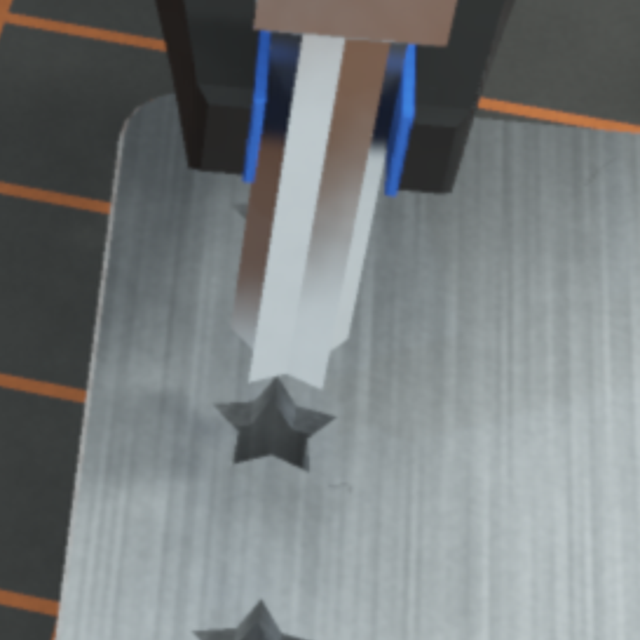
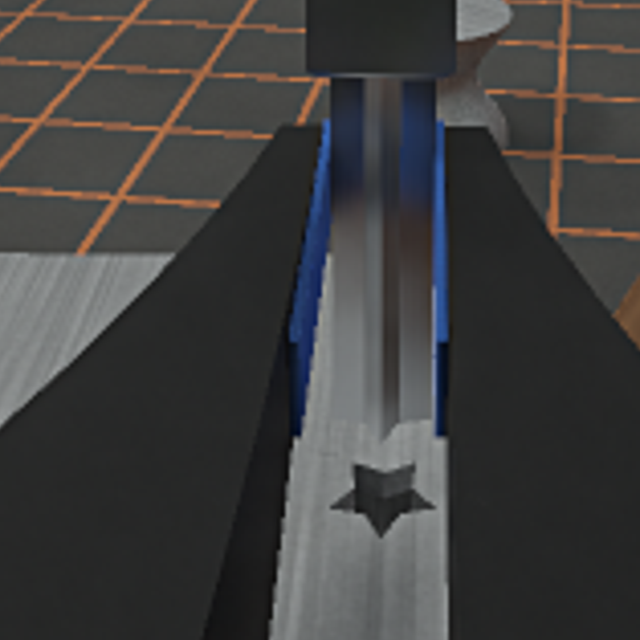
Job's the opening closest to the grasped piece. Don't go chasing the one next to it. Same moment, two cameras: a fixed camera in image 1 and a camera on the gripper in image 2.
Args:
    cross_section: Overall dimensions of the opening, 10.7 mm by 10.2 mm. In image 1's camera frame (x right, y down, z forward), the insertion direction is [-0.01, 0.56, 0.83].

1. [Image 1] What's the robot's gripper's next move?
It's lined up and straight, so slide it straight in.

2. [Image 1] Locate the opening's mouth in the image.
[273, 426]

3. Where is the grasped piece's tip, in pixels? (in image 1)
[288, 347]

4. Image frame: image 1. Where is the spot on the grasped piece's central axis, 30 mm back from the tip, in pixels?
[336, 70]

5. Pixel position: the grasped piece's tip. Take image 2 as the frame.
[382, 407]

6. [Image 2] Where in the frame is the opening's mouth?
[382, 495]

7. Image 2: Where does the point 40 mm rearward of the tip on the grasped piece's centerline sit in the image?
[383, 30]

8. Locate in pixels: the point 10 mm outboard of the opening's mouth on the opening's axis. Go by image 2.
[383, 409]

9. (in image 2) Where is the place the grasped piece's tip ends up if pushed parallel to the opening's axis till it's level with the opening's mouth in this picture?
[382, 495]

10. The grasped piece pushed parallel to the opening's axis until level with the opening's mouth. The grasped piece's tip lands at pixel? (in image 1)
[274, 426]
